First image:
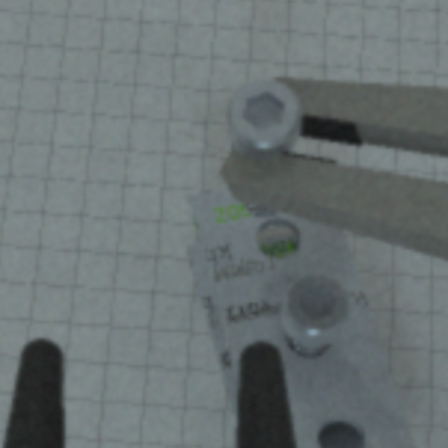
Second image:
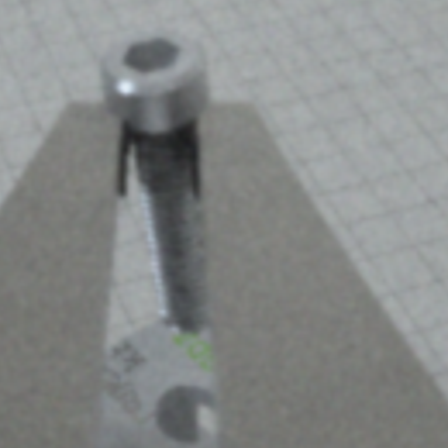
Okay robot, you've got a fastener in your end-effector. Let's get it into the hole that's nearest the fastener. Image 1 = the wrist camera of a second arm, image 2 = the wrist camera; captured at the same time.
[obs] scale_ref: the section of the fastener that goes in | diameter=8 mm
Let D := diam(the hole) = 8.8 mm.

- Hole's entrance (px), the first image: (278, 238)
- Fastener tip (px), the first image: (263, 199)
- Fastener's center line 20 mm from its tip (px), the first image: (263, 156)
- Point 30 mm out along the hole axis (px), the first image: (290, 163)
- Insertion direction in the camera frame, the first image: [-0.01, 0.38, 0.93]
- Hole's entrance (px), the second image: (188, 413)
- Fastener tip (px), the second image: (190, 312)
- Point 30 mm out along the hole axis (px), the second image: (188, 224)
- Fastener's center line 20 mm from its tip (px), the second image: (171, 183)
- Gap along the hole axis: 12.3 mm
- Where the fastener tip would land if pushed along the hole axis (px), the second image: (191, 386)
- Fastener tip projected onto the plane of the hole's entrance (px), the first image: (259, 228)
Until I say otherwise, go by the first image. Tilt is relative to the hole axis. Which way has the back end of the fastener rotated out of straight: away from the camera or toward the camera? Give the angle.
Toward the camera, 6.2°
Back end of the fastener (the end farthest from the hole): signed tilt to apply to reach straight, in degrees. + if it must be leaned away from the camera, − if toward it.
6.2°
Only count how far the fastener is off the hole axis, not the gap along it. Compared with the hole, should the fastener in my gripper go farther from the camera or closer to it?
It should go closer to the camera.
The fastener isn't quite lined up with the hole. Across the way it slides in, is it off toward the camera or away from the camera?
away
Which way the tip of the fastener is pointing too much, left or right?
It points too much to the right.
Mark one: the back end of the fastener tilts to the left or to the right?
left
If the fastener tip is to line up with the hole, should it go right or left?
Right
